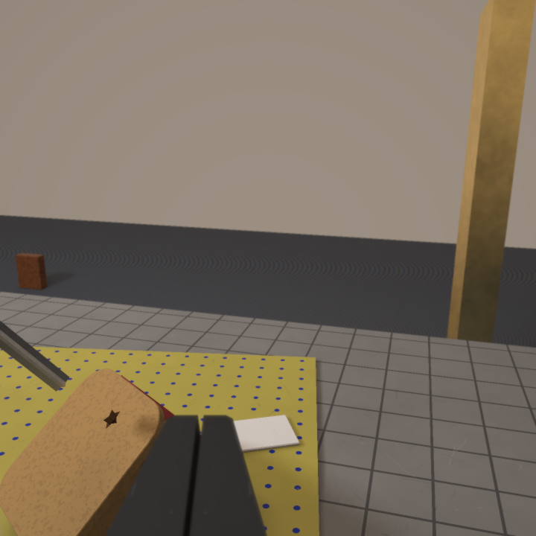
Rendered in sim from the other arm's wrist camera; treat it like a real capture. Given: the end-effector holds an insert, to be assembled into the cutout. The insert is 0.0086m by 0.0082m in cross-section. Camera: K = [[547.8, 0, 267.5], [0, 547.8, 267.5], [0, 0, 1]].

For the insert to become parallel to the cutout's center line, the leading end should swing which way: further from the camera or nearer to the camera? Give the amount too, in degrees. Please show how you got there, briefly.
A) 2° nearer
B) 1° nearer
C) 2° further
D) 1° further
Leading end at [62, 383]
30 mm back along its center line: [15, 345]
If it were straight, that would be at [13, 348]
The difference has a component of 1.2 px further from the camera
At about 1.02 px/mm, that's 1.2 / 1.02 = 1.2 mm
Its tail end leans asin(1.2 / 30) = 2° that way, so its leading end points nearer to the camera
=> C

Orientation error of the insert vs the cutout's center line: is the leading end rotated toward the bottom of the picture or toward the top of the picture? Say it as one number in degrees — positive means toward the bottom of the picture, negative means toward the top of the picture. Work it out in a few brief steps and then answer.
Leading end at [62, 383]
30 mm back along its center line: [15, 345]
If it were straight, that would be at [13, 348]
The difference has a component of 3.0 px toward the top of the picture
At about 2.45 px/mm, that's 3.0 / 2.45 = 1.2 mm
Its tail end leans asin(1.2 / 30) = 2° that way, so its leading end points toward the bottom of the picture
=> 2

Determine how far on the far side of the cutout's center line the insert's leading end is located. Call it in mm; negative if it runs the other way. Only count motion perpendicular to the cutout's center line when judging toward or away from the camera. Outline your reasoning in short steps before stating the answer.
Leading end at [62, 383], cutout at [111, 418]
Gap along the axis ≈ 33.1 mm
Pushed straight in, it lands at [107, 416]
Its miss has a component of 4.6 px further from the camera
Scale that way ≈ 1.19 px/mm
Offset = 4.6 / 1.19 = 3.9 mm
=> 3.9

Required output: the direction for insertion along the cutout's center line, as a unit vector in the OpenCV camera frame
[0.47, 0.63, 0.61]

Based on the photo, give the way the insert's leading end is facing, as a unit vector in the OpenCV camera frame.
[0.48, 0.67, 0.57]

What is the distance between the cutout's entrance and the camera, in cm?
29.7 cm

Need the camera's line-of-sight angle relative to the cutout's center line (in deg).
53°

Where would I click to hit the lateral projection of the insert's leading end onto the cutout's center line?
[65, 385]
